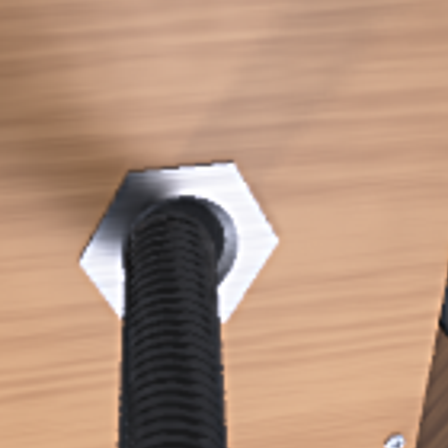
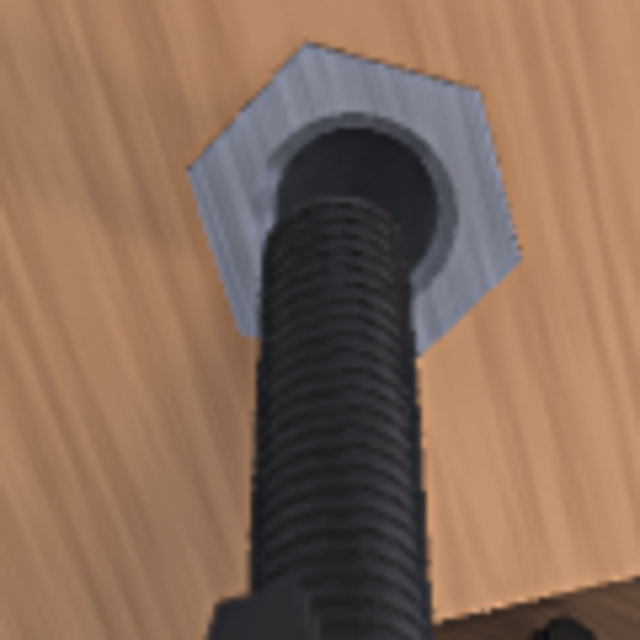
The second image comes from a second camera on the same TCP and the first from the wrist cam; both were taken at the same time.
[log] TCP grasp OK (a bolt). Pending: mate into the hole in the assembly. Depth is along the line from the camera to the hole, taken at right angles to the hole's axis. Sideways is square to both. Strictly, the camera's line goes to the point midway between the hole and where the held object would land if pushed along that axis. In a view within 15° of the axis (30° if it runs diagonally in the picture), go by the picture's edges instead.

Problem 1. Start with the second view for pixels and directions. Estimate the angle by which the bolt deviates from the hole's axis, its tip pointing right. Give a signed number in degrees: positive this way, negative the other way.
-6
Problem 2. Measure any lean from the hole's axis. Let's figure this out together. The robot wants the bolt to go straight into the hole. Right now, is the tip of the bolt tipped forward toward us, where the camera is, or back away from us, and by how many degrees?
Forward toward us, 11 degrees.
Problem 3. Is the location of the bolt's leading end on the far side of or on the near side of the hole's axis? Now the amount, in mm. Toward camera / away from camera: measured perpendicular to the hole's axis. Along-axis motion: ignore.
3.5 mm to the far side
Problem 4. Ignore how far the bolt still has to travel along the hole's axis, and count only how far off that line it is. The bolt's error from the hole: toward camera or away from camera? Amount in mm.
Away from camera, 3.5 mm.
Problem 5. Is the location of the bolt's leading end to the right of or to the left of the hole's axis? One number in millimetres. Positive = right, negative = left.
-1.2
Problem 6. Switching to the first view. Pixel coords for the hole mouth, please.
(180, 251)
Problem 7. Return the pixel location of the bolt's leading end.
(170, 249)
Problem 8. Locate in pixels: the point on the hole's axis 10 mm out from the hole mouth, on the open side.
(193, 281)
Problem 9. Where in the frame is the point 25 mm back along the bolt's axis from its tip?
(171, 332)
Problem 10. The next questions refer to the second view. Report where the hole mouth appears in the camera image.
(355, 216)
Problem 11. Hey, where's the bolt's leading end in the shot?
(335, 258)
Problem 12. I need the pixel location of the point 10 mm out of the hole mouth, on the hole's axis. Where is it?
(349, 247)
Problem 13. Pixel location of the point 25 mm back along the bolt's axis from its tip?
(337, 396)
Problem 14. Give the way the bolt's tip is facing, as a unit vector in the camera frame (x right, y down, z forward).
[-0.02, -0.71, 0.70]
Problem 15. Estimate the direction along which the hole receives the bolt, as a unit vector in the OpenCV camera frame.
[0.05, -0.55, 0.84]
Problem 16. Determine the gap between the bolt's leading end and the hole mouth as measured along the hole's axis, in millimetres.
3.6
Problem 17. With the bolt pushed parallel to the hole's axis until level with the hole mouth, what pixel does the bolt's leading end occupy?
(337, 247)
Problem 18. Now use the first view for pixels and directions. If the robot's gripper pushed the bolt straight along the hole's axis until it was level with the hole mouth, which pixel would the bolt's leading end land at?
(165, 239)
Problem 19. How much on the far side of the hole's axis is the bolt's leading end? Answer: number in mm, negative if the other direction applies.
-3.5
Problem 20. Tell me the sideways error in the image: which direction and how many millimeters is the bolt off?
Left, 1.5 mm
